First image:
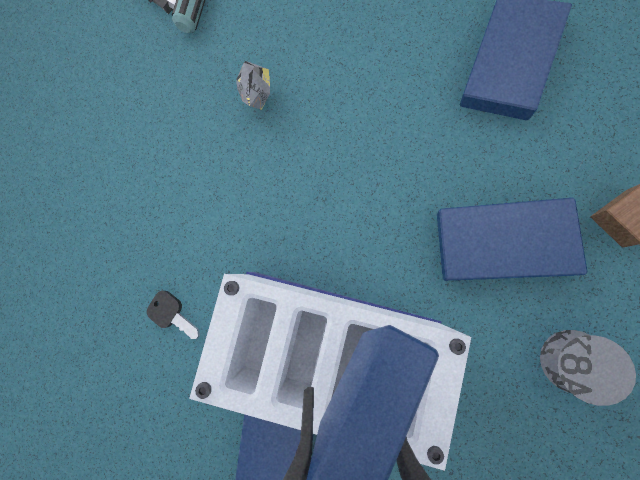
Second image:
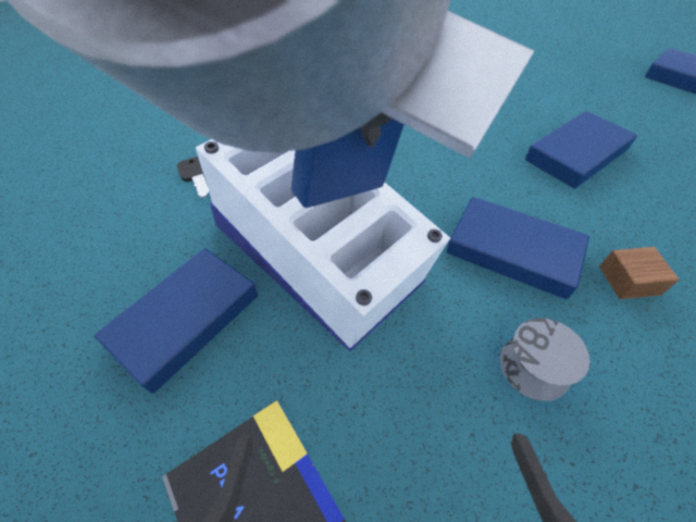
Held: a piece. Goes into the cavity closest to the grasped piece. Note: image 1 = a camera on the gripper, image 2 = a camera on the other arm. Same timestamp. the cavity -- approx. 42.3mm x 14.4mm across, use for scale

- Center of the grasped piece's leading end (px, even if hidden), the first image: [356, 384]
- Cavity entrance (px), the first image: [354, 374]
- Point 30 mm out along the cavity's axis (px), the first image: [359, 398]
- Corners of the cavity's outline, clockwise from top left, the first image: [349, 323], [380, 331], [358, 426], [327, 417]
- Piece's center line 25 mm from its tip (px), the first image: [360, 394]
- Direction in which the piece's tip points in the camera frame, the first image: [0.05, 0.29, 0.96]
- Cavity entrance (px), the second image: [336, 206]
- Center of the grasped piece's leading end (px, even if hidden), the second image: [338, 188]
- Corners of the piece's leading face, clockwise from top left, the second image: [292, 190], [367, 171], [381, 187], [305, 208]
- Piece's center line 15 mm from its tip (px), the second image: [344, 160]
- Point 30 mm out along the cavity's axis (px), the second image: [342, 160]
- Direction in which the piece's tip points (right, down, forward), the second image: [-0.19, 0.62, 0.76]
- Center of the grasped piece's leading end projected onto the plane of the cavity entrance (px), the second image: [335, 206]
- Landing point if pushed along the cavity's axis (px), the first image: [354, 375]
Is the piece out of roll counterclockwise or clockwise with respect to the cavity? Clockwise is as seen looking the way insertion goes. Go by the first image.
Clockwise
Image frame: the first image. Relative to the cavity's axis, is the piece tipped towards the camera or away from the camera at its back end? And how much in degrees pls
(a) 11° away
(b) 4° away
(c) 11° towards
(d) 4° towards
c
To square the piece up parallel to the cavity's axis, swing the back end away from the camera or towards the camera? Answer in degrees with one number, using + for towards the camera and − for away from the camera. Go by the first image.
-11
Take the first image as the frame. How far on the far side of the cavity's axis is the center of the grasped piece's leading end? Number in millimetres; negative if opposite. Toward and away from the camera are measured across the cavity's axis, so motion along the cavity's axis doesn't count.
1
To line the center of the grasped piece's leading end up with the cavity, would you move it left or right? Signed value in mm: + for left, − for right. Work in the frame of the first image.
0
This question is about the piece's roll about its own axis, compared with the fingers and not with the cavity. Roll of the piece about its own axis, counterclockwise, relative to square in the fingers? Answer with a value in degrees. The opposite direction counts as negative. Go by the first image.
-28
